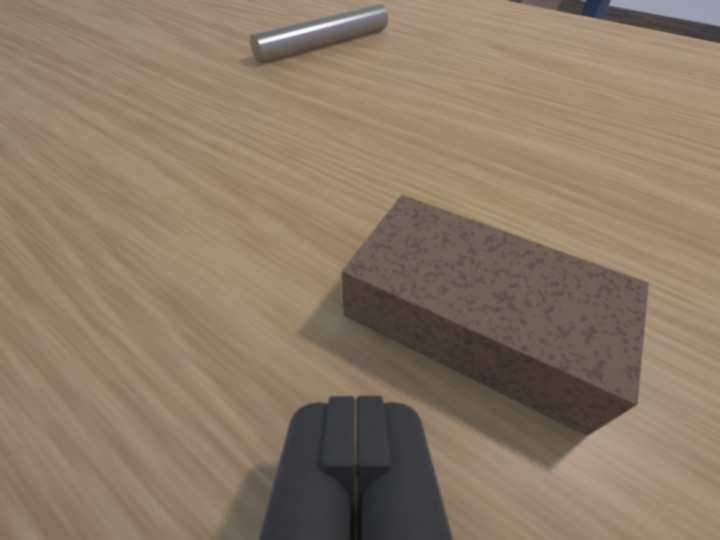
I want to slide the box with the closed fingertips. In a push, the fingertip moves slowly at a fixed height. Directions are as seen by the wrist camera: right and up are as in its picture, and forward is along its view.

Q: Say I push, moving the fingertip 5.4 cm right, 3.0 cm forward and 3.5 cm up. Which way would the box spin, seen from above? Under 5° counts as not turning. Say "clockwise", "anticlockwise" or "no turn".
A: anticlockwise

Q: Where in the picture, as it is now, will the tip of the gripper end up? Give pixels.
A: (532, 284)
